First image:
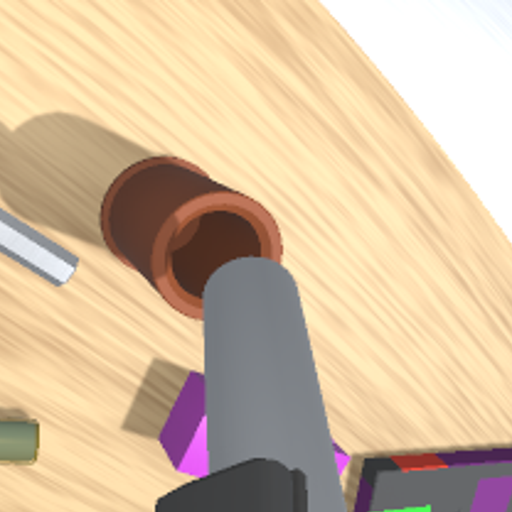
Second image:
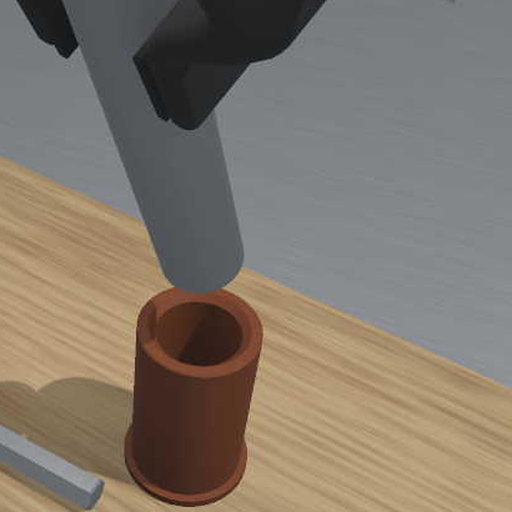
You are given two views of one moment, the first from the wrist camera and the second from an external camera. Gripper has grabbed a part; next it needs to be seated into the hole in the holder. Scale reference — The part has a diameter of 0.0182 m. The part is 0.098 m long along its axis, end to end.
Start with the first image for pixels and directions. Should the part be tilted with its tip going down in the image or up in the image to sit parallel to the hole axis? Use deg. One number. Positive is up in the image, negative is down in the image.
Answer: -11

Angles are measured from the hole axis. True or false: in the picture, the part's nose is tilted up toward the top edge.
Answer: True

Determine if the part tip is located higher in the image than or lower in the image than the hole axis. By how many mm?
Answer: 1.6 mm lower

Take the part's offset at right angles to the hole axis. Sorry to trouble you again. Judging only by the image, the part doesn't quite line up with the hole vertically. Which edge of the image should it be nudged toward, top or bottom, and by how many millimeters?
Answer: Top, 1.6 mm

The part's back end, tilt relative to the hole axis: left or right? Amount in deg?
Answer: 17° left

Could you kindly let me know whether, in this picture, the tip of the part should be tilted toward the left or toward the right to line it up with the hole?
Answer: The tip should be tilted toward the left.

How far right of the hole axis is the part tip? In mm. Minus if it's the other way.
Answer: -2.0

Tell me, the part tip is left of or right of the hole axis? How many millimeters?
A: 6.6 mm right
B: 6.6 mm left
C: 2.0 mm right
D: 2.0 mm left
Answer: D
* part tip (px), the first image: [250, 298]
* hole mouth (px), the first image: [219, 257]
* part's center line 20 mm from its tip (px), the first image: [258, 356]
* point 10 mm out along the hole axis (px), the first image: [234, 269]
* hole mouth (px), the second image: [199, 327]
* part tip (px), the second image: [201, 257]
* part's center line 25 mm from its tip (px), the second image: [182, 190]
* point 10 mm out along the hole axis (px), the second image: [203, 298]
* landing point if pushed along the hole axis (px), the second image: [193, 333]
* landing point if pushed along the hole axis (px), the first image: [211, 266]

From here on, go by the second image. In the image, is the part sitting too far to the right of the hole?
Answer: No

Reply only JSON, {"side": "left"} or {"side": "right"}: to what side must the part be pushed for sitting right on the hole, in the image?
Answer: {"side": "right"}
